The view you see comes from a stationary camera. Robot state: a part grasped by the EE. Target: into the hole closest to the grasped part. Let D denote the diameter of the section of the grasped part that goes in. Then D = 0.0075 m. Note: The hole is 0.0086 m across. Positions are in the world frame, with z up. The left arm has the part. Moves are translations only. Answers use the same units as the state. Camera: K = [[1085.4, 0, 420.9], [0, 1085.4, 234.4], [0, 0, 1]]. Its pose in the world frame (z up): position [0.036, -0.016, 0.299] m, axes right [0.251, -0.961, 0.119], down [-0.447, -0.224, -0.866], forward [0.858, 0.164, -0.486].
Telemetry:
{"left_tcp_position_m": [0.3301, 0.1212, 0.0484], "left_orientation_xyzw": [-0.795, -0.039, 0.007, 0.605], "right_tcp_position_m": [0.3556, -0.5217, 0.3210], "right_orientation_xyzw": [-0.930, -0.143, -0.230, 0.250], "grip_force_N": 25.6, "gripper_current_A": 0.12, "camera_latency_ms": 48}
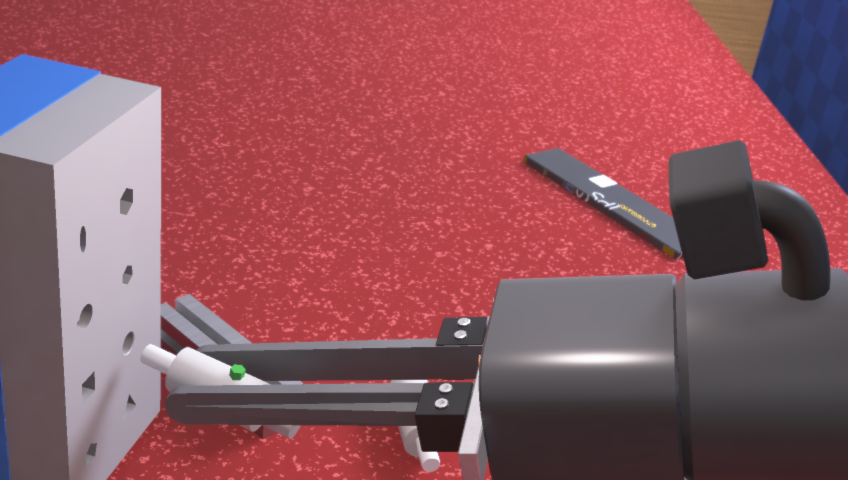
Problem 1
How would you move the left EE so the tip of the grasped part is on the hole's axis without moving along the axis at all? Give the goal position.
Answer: [0.3308, 0.1212, 0.0502]

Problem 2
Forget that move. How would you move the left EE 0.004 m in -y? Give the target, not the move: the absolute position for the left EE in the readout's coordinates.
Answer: [0.3301, 0.1172, 0.0484]
